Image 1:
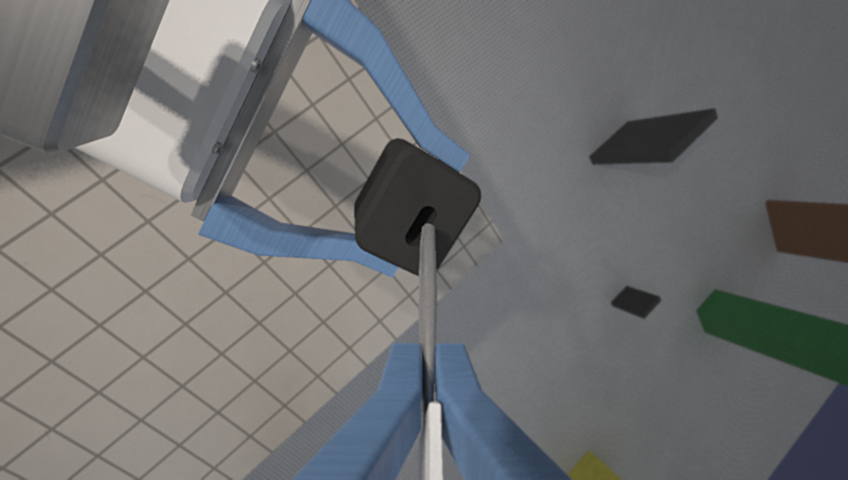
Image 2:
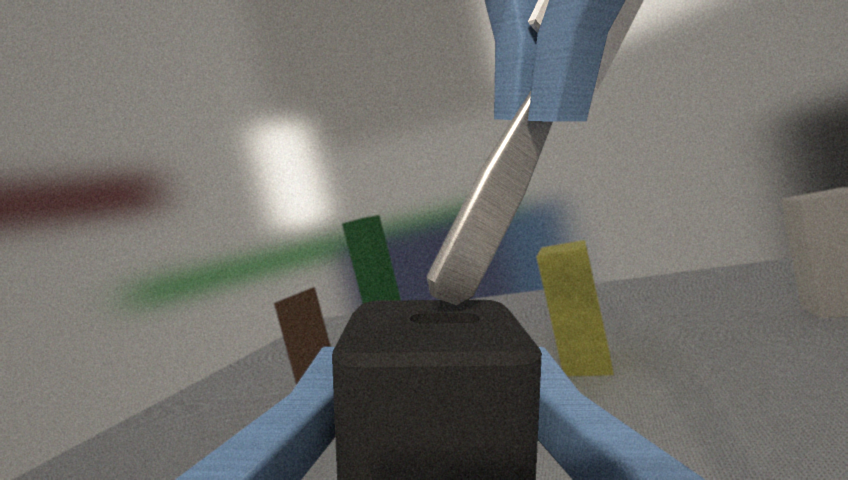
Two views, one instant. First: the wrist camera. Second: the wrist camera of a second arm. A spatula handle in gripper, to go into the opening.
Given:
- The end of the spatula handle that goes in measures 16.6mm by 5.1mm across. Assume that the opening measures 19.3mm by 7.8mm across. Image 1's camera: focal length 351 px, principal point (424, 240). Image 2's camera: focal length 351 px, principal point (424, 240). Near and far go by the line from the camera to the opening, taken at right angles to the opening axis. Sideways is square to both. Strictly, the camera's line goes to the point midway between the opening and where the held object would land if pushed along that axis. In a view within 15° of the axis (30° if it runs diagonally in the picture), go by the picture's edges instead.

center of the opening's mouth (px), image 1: (420, 226)
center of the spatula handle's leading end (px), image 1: (427, 232)
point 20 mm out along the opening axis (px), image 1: (430, 243)
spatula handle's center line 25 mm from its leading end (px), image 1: (427, 280)
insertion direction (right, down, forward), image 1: [-0.19, -0.35, 0.92]
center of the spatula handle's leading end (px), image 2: (444, 299)
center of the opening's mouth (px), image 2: (444, 318)
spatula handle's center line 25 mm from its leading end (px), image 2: (484, 219)
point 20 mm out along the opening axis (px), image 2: (445, 246)
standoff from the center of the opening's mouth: 4.6 mm
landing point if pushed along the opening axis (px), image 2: (444, 315)
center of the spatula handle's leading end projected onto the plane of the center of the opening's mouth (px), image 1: (424, 228)
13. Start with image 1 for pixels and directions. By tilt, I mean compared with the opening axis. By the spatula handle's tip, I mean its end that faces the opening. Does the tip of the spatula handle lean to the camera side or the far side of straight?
It leans to the camera side, by 17°.
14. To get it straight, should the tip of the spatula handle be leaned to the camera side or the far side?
Lean it 17° to the far side.
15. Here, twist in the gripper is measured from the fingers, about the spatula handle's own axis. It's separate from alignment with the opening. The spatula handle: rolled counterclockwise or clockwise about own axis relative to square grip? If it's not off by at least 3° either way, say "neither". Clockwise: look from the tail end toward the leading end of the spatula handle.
clockwise
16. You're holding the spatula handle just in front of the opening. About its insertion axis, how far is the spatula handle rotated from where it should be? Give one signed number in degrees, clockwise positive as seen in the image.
-28°
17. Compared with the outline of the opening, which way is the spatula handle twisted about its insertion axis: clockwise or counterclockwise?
It's twisted counterclockwise.
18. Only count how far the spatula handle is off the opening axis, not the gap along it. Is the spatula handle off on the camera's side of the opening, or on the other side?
the other side
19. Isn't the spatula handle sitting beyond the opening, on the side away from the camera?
Yes
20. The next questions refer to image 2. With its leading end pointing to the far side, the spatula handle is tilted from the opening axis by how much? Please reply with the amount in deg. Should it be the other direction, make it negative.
-6
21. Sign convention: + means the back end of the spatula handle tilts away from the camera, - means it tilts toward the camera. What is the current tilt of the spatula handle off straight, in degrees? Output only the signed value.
+6
